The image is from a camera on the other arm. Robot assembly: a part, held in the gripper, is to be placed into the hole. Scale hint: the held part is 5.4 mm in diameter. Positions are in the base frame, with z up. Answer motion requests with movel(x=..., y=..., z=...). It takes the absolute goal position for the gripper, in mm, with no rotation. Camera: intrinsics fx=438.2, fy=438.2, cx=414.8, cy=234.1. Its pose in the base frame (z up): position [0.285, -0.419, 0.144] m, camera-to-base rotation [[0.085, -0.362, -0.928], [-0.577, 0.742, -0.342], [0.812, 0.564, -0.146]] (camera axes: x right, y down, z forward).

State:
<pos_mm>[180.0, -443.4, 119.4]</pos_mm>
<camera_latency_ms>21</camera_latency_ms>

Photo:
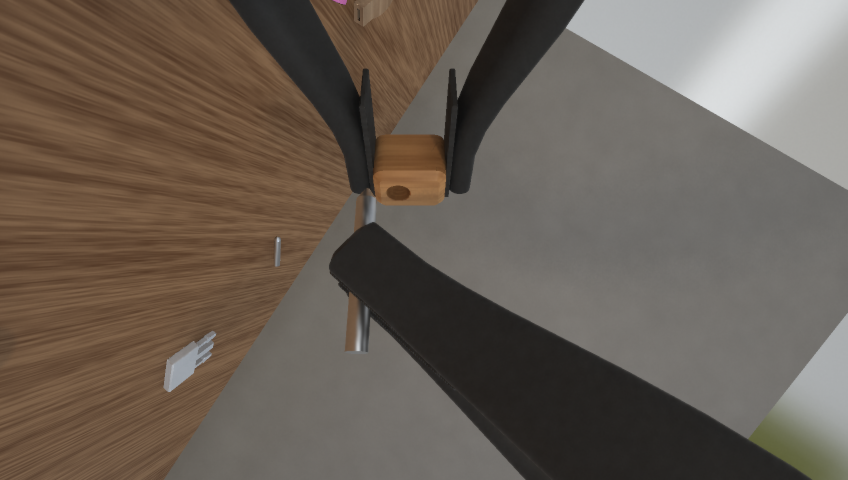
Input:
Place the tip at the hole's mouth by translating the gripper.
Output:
movel(x=163.0, y=-454.8, z=122.2)
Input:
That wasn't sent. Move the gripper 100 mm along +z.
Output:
movel(x=180.0, y=-443.4, z=219.4)
